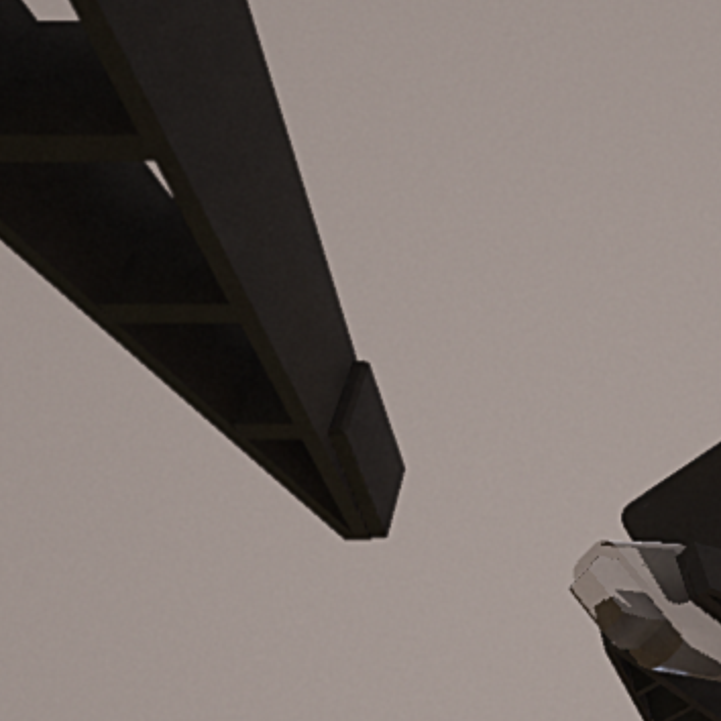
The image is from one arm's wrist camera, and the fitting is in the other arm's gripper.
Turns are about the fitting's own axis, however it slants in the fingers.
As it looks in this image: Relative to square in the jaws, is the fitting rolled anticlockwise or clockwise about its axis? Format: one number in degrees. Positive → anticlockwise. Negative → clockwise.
13
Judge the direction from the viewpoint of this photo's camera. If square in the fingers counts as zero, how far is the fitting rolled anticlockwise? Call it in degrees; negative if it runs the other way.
13
